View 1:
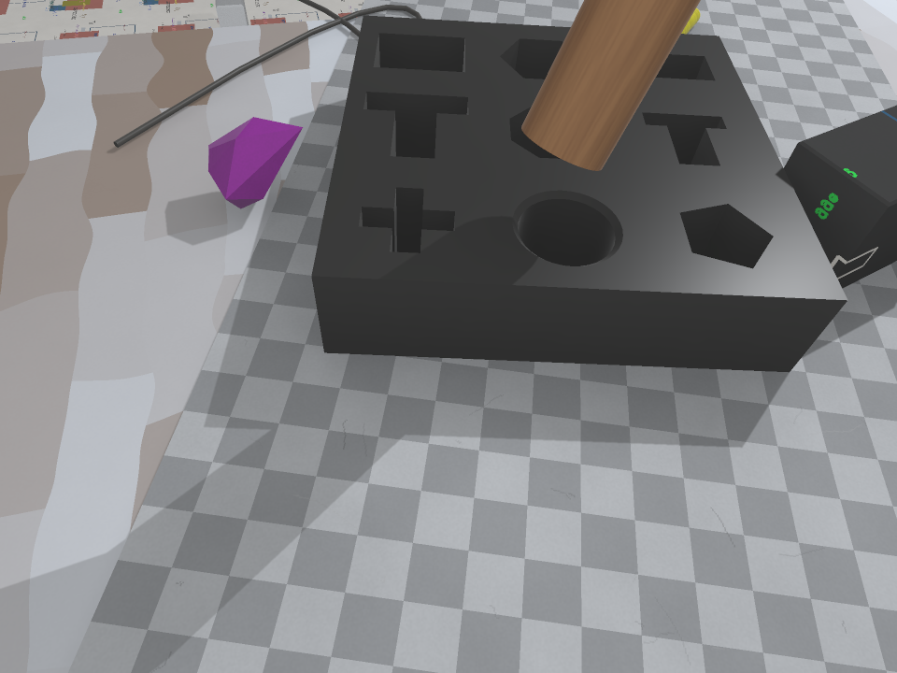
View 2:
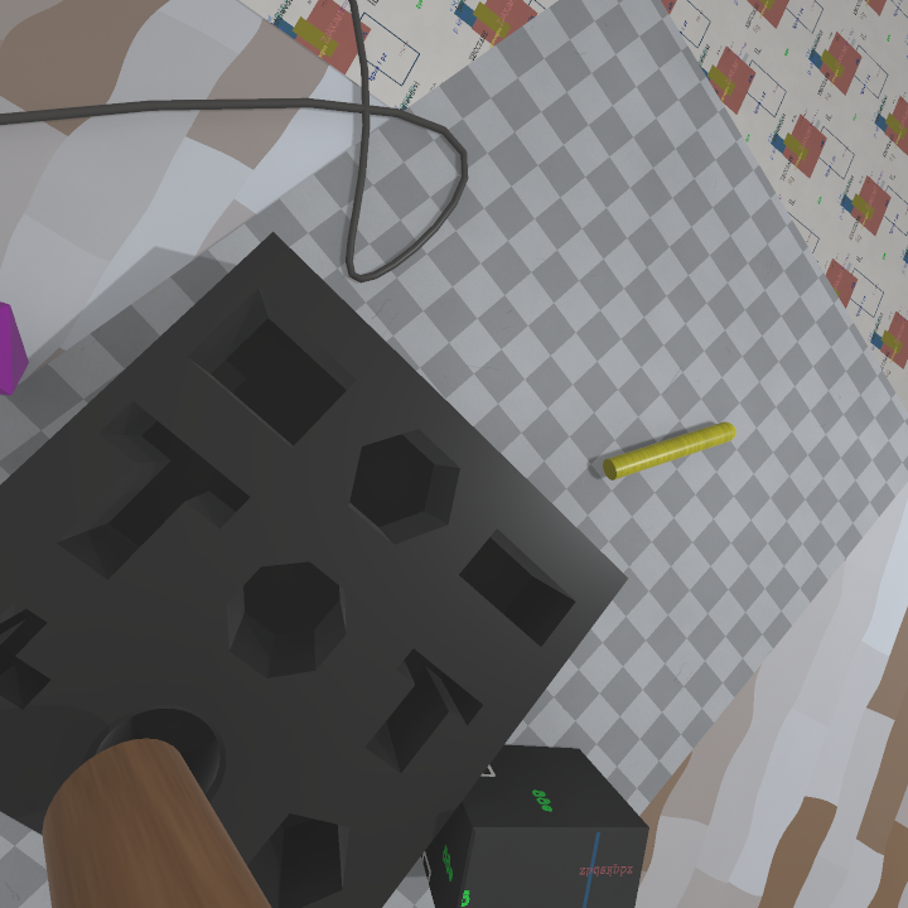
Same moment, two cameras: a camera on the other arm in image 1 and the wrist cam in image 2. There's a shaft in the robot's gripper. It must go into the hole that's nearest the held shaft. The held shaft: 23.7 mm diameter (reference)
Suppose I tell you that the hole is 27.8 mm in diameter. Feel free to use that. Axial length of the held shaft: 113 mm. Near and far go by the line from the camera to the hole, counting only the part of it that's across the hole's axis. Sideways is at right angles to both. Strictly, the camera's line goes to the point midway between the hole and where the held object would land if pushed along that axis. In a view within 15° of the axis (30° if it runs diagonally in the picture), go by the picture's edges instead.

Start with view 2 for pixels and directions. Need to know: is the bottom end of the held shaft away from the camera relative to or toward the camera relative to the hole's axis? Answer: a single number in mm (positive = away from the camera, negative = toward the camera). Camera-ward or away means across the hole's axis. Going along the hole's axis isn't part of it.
-6.8
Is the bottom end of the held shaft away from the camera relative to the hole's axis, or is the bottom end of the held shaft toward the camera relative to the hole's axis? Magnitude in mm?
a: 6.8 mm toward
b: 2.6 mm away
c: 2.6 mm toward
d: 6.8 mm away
a
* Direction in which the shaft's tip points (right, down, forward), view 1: [-0.40, 0.76, 0.51]
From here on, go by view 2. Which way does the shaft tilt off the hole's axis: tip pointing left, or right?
Left
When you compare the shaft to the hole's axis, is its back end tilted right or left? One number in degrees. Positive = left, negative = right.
-25
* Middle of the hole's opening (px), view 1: (567, 226)
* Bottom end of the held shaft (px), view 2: (120, 802)
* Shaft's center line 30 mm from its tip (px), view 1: (623, 32)
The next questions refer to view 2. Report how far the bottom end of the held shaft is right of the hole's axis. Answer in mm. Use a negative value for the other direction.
-3.5
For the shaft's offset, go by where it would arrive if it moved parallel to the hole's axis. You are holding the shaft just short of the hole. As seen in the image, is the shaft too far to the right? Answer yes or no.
No
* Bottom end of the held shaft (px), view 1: (562, 147)
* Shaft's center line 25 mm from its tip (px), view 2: (150, 888)
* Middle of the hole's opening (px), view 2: (155, 770)
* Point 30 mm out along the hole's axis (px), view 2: (105, 873)
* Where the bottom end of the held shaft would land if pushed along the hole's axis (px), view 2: (154, 738)
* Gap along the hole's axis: 22.2 mm
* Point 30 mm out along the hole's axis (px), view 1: (591, 135)
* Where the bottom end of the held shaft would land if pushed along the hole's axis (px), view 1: (547, 212)
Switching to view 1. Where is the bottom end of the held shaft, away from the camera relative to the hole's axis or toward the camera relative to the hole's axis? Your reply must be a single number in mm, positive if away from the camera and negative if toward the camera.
4.1
